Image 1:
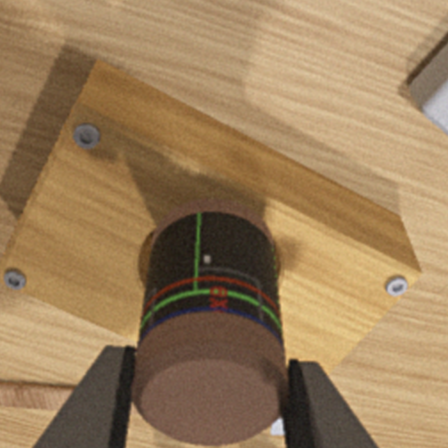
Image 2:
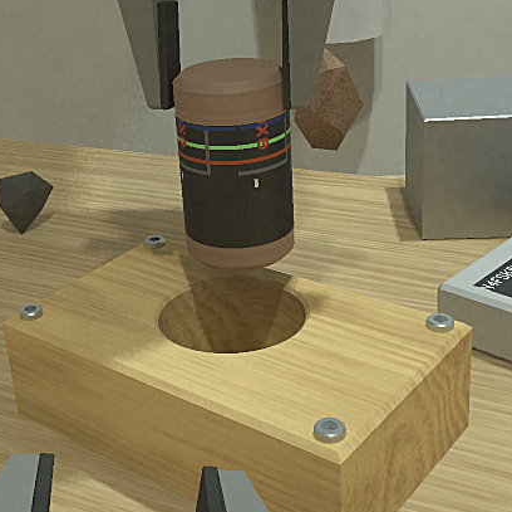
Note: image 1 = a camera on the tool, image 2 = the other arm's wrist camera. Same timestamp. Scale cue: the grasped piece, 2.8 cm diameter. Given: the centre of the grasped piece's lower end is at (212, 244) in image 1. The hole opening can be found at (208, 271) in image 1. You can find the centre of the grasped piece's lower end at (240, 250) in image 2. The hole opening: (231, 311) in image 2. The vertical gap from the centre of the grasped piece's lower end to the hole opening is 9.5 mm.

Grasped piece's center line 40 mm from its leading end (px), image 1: (210, 372)
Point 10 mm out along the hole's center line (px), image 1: (208, 296)
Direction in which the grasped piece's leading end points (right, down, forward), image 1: [-0.01, -0.49, 0.87]
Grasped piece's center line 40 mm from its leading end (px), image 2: (231, 102)
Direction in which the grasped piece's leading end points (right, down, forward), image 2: [0.09, 0.92, 0.37]
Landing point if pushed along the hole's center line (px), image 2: (242, 283)
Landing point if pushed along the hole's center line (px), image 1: (213, 221)
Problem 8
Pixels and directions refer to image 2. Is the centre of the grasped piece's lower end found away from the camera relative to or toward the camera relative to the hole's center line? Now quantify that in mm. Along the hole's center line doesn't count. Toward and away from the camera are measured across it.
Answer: Away, 15 mm
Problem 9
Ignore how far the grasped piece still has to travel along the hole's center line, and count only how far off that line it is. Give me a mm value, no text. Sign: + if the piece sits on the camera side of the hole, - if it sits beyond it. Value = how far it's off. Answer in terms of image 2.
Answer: -15
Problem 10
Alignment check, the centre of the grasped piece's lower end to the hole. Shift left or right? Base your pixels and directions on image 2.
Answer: Left
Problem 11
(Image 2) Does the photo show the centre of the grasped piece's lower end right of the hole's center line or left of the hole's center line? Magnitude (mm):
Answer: Right, 3 mm
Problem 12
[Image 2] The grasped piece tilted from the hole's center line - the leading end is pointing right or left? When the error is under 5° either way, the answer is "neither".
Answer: neither
